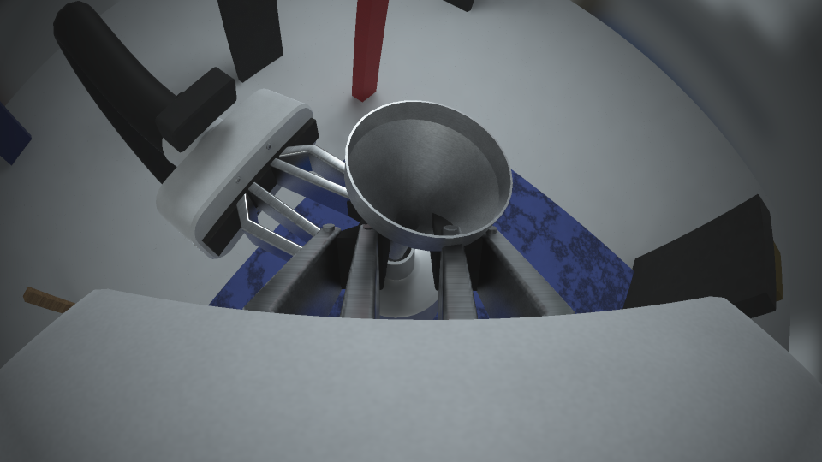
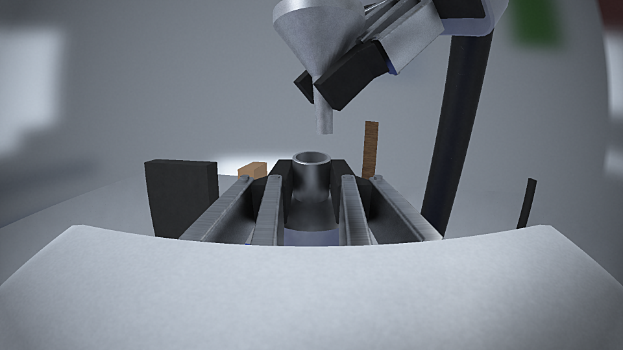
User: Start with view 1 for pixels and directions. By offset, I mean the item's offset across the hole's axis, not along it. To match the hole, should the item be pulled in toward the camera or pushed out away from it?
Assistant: Pushed out
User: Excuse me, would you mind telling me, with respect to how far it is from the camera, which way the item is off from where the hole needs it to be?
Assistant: Too near the camera
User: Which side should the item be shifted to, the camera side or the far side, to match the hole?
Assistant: The far side, 9.6 mm.
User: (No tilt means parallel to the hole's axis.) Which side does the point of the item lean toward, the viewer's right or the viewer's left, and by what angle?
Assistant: The viewer's left, 11°
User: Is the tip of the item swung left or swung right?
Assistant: It's swung left.
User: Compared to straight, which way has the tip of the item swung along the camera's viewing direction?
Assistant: Away from the camera
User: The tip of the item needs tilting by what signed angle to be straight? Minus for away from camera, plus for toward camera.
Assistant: +3°
